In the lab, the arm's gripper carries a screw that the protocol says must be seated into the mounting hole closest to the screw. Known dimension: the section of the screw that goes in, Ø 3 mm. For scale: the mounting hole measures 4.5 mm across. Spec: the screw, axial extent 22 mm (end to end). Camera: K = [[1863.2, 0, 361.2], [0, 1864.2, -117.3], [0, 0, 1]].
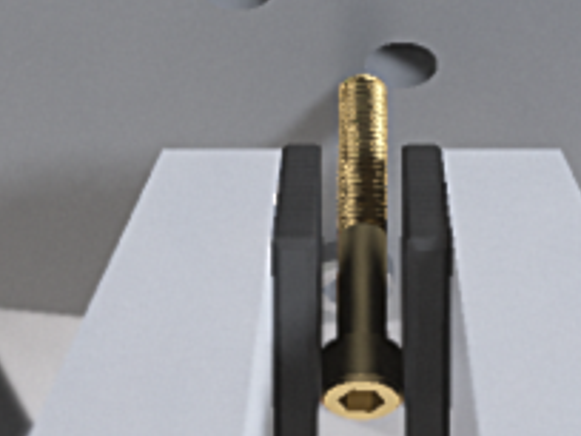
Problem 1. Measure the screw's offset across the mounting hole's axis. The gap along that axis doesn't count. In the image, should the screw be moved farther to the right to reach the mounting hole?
Yes
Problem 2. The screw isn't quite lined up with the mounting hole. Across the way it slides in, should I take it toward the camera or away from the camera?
toward
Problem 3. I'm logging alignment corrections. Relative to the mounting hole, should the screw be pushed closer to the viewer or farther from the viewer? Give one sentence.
It should be pushed closer to the viewer.
